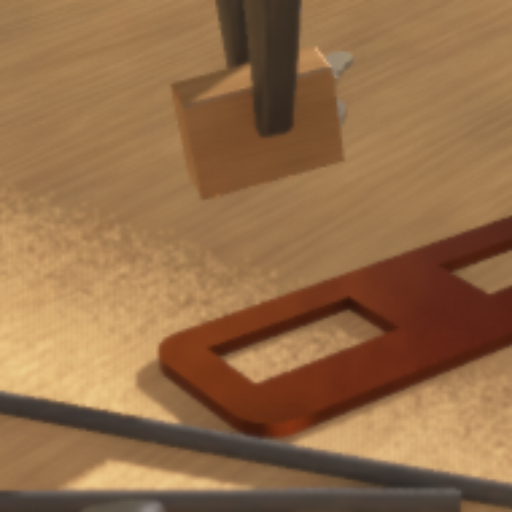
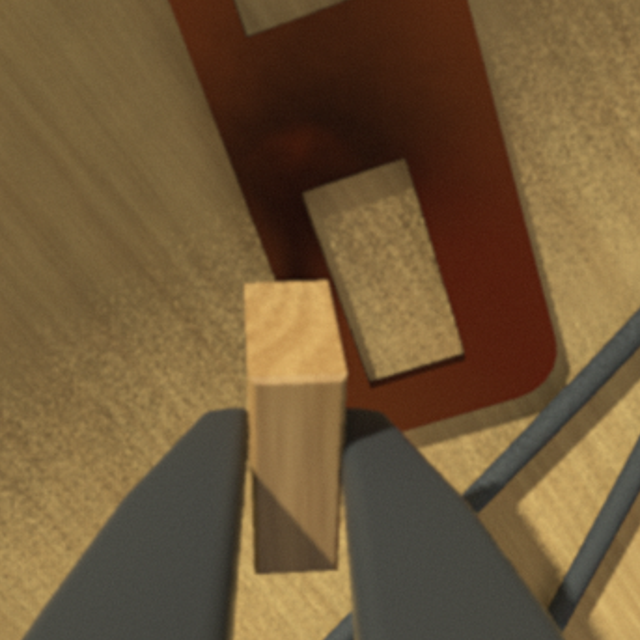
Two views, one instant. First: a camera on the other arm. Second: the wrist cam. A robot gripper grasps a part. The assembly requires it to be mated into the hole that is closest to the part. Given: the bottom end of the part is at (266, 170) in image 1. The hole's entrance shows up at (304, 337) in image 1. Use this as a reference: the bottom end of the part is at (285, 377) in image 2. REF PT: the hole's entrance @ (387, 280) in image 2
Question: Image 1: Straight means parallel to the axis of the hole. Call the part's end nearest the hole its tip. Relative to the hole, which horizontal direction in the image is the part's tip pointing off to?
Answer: Right
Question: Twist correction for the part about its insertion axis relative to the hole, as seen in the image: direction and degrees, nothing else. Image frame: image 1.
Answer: counterclockwise 19°
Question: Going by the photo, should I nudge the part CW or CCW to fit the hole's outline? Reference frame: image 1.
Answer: Nudge it 19° CCW.
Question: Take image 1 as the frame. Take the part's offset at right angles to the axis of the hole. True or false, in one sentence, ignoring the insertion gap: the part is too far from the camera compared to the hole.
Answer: True, it is too far from the camera.
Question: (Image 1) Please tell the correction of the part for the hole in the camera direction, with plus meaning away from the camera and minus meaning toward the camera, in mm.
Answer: -14 mm
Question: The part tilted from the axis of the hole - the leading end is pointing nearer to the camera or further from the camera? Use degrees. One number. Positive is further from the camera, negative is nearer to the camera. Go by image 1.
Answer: 8
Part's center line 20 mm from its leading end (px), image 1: (251, 76)
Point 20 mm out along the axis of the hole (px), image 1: (304, 244)
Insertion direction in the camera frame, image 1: [-0.02, 0.86, 0.52]
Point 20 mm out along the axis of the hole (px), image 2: (397, 329)
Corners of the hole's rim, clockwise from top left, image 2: (301, 193), (405, 158), (466, 360), (370, 389)
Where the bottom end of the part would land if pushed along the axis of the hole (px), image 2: (291, 296)
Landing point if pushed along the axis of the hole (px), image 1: (268, 304)
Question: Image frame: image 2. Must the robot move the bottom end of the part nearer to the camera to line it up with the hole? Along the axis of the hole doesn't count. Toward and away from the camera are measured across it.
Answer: Yes
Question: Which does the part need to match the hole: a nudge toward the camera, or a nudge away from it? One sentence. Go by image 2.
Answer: It needs a nudge toward the camera.
